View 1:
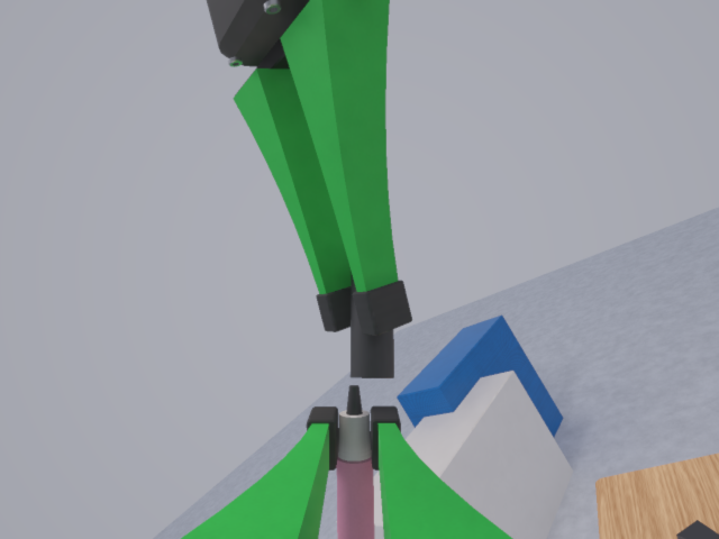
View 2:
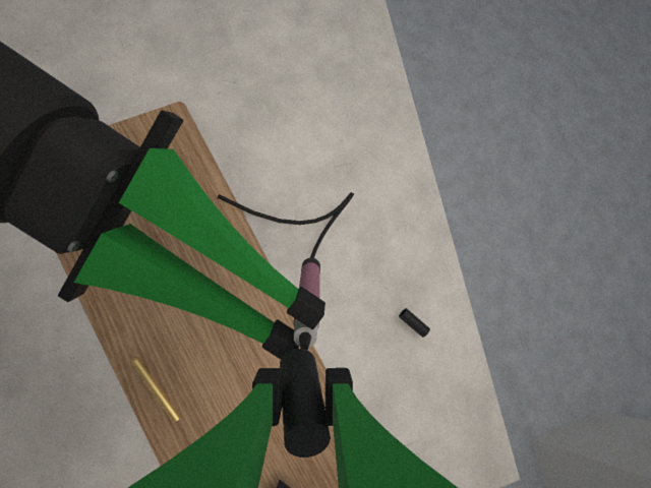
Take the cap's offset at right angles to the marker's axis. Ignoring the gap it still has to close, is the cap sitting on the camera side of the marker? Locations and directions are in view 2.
No
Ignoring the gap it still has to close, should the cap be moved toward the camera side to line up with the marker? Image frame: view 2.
Yes
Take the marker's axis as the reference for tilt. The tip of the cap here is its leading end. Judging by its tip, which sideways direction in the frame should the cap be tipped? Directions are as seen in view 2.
Right
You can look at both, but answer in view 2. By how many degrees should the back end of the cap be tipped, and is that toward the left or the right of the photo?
8°, toward the left.
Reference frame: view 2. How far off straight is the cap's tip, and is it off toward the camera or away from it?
6°, toward the camera
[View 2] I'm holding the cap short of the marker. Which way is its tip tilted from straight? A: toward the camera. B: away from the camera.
A
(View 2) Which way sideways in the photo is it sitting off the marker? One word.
left
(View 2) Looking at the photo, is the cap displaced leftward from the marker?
Yes
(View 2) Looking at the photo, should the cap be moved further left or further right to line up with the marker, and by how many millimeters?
Further right, 2 mm
